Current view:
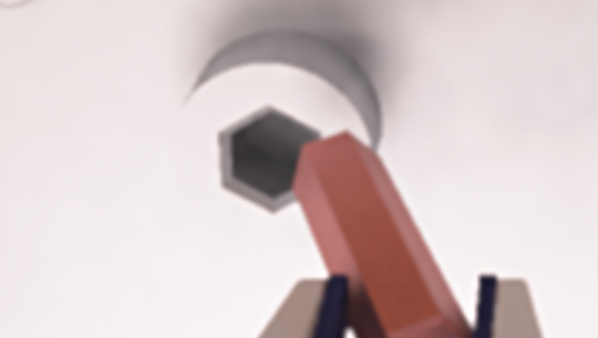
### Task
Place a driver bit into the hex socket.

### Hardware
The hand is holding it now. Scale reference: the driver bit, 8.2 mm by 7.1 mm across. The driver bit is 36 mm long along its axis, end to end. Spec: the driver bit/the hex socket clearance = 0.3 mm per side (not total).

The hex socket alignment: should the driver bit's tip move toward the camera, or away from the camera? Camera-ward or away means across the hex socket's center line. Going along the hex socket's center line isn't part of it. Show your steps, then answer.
Tip at (335, 170), hex socket at (270, 159)
Gap along the axis ≈ 8.2 mm
Pushed straight in, it lands at (345, 135)
Its miss has a component of 46.4 px toward the camera
Scale that way ≈ 9.99 px/mm
Offset = 46.4 / 9.99 = 4.6 mm
Final answer: away
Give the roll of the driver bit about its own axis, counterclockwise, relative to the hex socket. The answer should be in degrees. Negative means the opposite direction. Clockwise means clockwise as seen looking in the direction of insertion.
-15
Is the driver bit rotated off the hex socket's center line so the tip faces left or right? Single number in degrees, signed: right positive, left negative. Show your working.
Tip at (335, 170)
30 mm back along its center line: (409, 326)
If it were straight, that would be at (288, 329)
The difference has a component of 113.9 px right
At about 13.61 px/mm, that's 113.9 / 13.61 = 8.4 mm
Its rear end leans asin(8.4 / 30) = 16° that way, so its tip points left
Final answer: -16
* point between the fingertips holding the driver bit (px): (414, 297)
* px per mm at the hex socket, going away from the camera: 9.9
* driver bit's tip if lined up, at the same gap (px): (257, 195)
